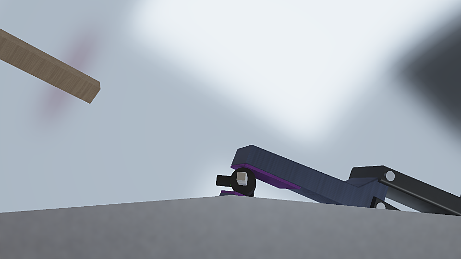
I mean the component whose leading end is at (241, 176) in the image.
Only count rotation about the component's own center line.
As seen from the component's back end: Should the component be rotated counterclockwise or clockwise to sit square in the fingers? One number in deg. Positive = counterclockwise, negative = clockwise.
15
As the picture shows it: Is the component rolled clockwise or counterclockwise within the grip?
counterclockwise
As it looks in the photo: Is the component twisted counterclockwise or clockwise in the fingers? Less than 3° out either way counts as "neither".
counterclockwise
